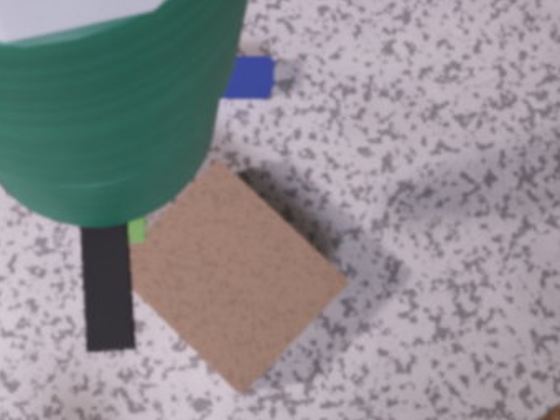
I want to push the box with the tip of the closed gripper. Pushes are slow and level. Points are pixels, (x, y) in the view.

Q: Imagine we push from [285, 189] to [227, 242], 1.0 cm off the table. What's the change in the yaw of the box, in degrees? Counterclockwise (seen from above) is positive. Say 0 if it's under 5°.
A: 14
